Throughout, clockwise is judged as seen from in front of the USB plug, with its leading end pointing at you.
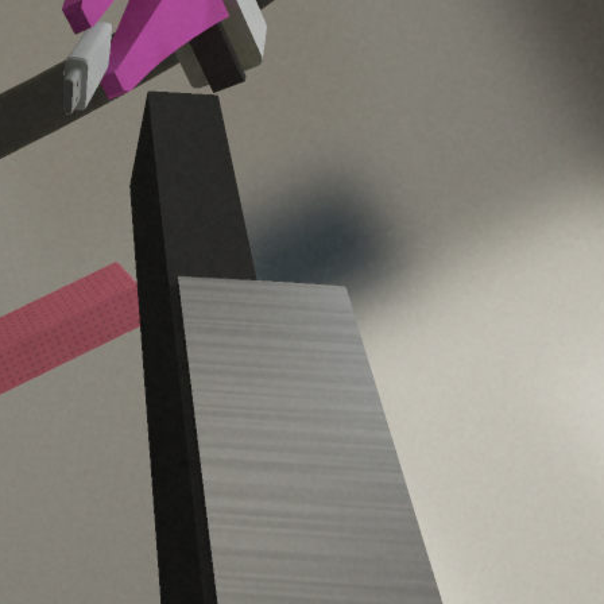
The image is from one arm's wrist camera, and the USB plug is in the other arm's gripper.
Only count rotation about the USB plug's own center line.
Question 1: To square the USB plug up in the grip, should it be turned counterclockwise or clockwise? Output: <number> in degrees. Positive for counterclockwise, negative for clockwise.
31
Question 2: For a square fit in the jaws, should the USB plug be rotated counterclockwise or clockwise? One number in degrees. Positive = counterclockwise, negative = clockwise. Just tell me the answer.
31
